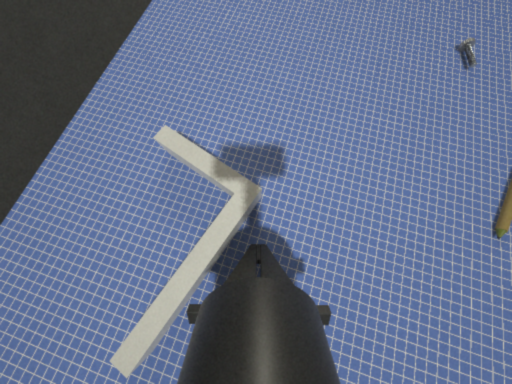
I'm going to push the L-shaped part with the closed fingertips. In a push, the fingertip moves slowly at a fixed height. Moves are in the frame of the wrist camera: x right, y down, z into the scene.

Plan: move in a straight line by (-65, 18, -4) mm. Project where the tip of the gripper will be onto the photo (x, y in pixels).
(188, 266)

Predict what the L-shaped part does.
It slides, and turns clockwise by about 15° (seen from above).
